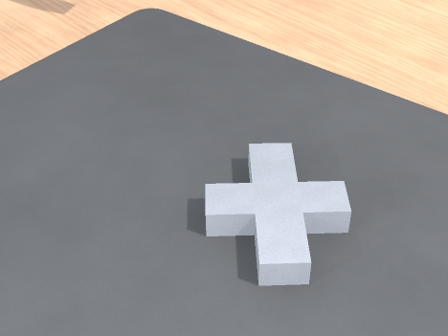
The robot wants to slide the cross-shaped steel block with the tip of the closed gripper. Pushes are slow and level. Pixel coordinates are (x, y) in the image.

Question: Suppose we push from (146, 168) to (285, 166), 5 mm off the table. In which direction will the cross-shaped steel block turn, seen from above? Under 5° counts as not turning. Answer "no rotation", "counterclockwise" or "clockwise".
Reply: clockwise
